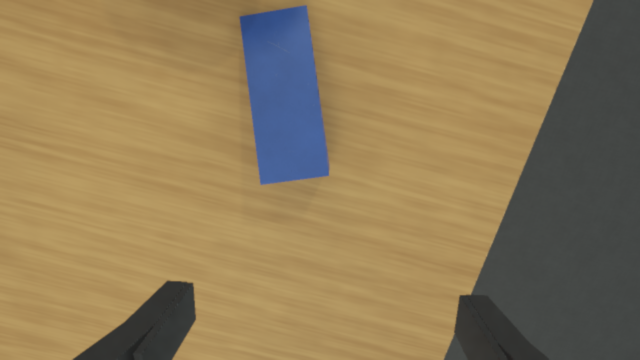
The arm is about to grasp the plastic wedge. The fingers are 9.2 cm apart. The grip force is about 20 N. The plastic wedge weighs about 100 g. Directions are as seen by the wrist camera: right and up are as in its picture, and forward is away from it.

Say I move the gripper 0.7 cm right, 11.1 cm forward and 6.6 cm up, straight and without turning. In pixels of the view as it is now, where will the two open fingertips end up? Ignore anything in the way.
(264, 146) and (400, 151)

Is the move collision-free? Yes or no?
Yes

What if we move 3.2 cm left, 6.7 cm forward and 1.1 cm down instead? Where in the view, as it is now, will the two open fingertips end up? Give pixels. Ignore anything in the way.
(180, 277) and (347, 285)

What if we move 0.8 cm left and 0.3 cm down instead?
(173, 308) and (434, 320)
